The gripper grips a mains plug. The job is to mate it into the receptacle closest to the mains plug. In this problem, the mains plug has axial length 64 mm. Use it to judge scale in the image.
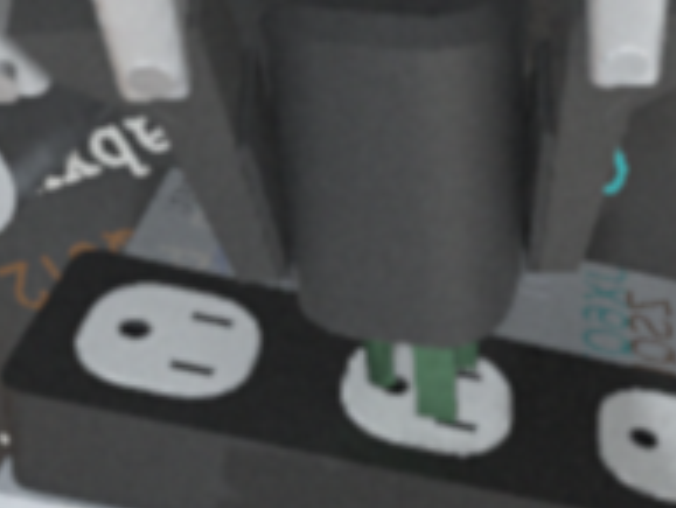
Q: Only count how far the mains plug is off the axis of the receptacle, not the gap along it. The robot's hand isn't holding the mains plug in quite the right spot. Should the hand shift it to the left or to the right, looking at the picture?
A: It should shift it to the right.
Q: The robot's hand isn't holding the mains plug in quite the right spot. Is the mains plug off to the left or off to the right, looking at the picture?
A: It's off to the left.
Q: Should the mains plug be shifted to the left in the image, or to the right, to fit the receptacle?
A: It should be shifted to the right.
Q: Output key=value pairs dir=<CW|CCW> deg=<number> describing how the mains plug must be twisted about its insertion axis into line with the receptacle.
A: dir=CCW deg=10
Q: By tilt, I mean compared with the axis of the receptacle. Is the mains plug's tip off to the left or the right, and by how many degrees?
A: The right, 13°
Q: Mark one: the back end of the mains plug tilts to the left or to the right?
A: left
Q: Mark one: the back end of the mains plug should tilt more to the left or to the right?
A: right
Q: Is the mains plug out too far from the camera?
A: No
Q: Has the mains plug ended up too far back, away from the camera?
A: No
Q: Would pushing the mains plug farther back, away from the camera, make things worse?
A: No
